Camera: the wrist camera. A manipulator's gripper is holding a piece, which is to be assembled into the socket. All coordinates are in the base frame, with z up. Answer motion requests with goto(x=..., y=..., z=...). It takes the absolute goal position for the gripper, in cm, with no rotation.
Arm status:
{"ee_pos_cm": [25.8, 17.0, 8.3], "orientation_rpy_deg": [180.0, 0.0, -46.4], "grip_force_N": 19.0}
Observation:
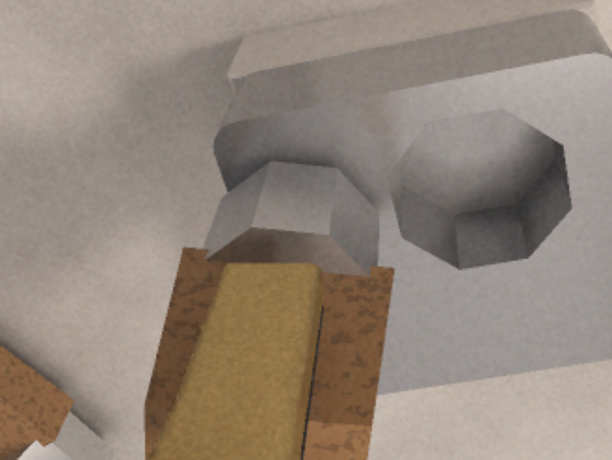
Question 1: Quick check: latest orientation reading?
[180.0, 0.0, -46.4]
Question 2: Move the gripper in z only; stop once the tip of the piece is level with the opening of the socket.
goto(x=25.8, y=17.0, z=8.1)
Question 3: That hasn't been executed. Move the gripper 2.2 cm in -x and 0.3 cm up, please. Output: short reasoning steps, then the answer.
Now at [25.8, 17.0, 8.3]
Move by [-2.2, 0.0, 0.3]
x: 25.8 - 2.2 = 23.6
y: 17.0 + 0.0 = 17.0
z: 8.3 + 0.3 = 8.6
Answer: goto(x=23.6, y=17.0, z=8.6)
